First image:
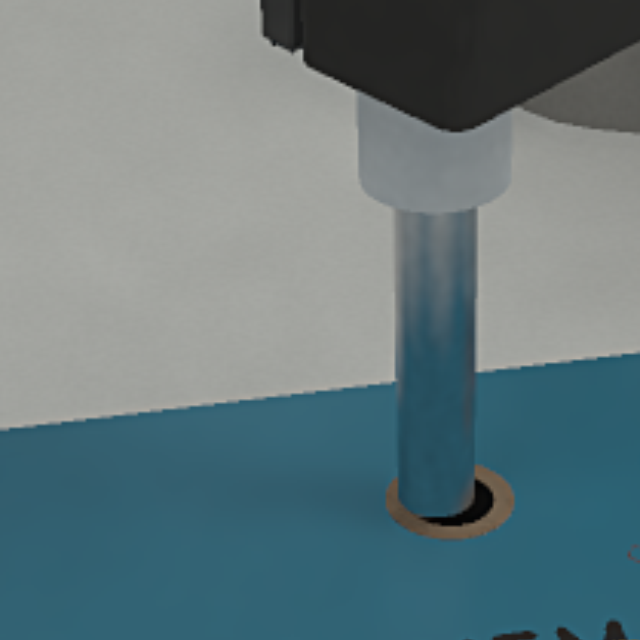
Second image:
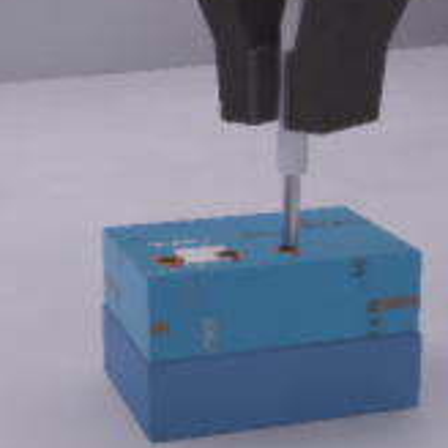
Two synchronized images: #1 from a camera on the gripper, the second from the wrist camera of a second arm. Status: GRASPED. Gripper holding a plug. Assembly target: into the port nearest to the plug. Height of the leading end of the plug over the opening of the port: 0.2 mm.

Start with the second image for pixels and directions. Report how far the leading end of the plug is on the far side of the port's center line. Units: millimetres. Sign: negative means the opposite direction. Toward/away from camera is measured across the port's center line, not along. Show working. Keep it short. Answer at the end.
The second image: tip at (289, 246), port at (286, 248)
The first image: tip at (436, 504), port at (449, 499)
Let g be the gap along the axis, d the offset away from the second image's camera, and s the offset to the right in the second image
s ≈ 0.6 mm
In the second image it looks 0.4 mm out along the axis: 0.96 g + 0.28 d = 0.4
In the first image it looks -0.3 mm out along the axis: 0.81 g - 0.59 d + 0.07 s = -0.3
Solving: g = 0.2 mm, d = 0.8 mm
Answer: 0.8

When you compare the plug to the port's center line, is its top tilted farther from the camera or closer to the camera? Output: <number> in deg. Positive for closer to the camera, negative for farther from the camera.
2

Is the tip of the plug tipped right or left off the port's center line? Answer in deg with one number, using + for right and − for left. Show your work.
Tip at (289, 246)
50 mm back along its center line: (297, 32)
If it were straight, that would be at (291, 31)
The difference has a component of 5.6 px right
At about 4.52 px/mm, that's 5.6 / 4.52 = 1.2 mm
Its top leans asin(1.2 / 50) = 1° that way, so its tip points left
Answer: -1
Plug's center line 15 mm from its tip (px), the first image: (435, 236)
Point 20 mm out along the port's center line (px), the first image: (459, 139)
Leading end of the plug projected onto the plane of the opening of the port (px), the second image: (289, 247)
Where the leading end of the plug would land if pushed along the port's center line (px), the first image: (436, 507)
